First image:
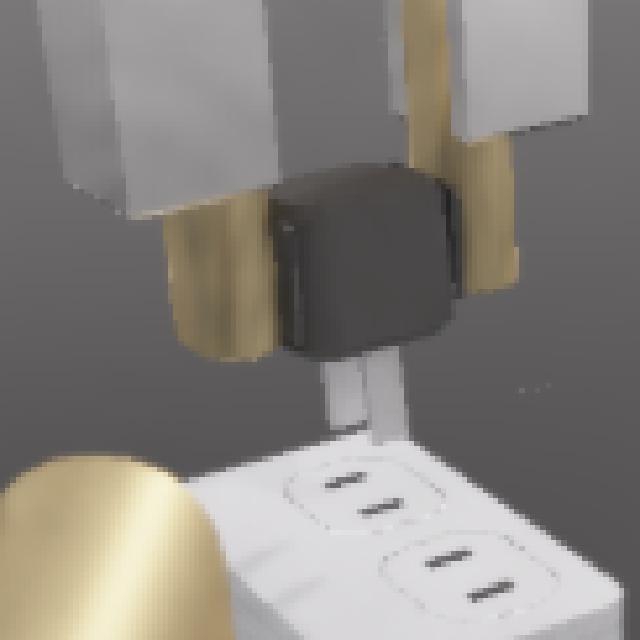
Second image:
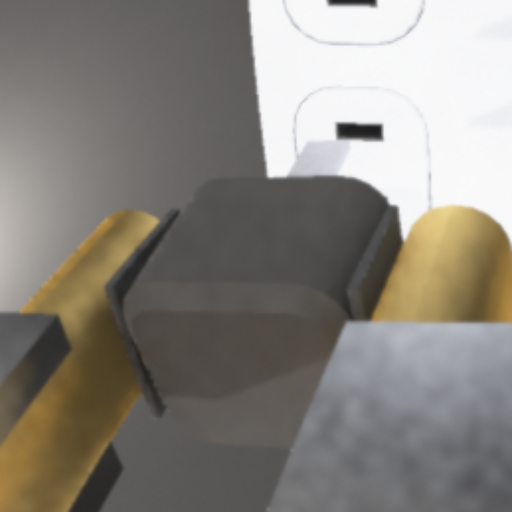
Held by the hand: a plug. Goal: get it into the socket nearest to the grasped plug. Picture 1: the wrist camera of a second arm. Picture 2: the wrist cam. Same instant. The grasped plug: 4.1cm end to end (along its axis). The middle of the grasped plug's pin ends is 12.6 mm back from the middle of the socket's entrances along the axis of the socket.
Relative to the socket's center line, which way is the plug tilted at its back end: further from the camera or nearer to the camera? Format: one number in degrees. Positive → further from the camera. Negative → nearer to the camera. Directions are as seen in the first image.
+5.1
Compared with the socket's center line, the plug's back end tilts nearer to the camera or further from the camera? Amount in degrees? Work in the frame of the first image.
5.1° further
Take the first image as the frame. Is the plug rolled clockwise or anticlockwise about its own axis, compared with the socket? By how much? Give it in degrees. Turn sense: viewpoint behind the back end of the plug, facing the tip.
3.7° anticlockwise
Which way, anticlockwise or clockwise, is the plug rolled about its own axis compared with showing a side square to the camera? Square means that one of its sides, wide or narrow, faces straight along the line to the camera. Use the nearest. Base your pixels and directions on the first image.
anticlockwise
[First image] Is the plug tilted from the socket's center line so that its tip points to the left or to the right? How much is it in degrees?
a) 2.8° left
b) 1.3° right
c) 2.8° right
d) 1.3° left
c
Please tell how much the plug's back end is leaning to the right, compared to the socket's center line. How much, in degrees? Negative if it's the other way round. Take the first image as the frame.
-2.8
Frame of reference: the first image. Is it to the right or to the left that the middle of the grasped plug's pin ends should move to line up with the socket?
left
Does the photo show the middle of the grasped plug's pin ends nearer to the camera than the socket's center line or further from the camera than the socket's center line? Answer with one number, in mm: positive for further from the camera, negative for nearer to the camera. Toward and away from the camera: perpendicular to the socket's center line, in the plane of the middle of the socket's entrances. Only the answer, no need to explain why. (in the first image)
-4
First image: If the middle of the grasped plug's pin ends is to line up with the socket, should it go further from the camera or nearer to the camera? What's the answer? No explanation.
further
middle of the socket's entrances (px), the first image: [363, 493]
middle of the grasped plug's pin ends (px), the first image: [369, 432]
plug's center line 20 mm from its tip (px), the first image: [353, 313]
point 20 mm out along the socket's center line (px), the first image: [354, 383]
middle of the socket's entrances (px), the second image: [362, 168]
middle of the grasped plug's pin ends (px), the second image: [337, 181]
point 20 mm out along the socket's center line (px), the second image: [325, 231]
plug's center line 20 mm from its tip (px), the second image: [296, 266]
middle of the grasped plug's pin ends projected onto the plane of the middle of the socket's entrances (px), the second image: [360, 145]
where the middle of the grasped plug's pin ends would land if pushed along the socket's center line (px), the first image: [375, 502]
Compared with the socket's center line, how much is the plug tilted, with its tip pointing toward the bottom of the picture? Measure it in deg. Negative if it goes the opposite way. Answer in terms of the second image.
-5.8
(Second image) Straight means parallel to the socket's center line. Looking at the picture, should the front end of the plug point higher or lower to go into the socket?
lower
